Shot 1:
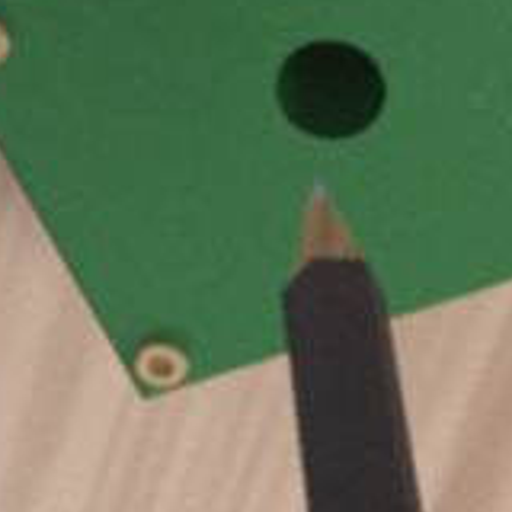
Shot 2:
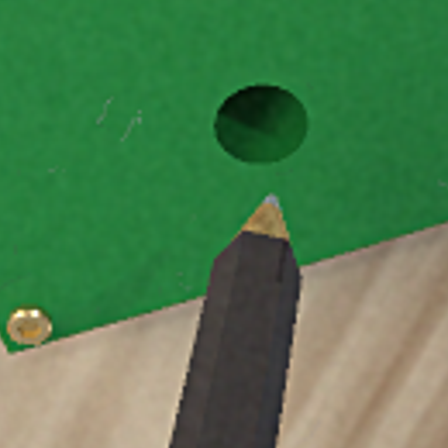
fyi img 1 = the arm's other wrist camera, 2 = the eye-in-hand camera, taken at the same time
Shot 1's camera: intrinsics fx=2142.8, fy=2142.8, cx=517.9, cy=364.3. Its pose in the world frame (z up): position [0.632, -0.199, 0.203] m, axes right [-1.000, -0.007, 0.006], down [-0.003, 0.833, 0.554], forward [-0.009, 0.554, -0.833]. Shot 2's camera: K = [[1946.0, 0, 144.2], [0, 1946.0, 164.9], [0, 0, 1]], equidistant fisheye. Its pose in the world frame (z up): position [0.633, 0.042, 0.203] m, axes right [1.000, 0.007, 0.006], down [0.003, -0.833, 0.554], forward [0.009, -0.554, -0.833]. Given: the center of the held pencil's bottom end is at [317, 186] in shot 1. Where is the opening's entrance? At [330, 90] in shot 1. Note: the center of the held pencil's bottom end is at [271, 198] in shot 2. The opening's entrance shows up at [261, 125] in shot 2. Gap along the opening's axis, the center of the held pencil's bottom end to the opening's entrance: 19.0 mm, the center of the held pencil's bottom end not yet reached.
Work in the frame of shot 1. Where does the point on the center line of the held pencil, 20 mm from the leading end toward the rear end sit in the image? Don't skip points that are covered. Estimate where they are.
[335, 309]

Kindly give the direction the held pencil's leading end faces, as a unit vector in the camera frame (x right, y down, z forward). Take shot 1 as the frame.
[-0.16, -0.65, 0.74]

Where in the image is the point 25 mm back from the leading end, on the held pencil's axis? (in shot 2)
[252, 299]

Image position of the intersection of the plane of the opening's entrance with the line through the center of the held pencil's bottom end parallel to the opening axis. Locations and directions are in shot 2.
[263, 115]

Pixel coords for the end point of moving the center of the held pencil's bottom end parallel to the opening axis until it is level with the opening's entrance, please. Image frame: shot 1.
[329, 102]

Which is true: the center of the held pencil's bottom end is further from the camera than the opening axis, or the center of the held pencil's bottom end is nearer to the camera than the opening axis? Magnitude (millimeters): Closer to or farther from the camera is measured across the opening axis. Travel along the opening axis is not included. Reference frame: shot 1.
Further, 1.5 mm

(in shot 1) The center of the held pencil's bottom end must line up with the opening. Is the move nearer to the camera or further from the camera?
Nearer

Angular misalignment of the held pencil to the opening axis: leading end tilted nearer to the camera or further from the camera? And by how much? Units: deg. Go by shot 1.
Nearer, 6°

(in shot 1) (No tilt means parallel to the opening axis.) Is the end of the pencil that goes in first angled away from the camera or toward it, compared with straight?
toward

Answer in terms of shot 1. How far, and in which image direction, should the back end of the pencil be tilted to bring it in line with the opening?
10° to the left
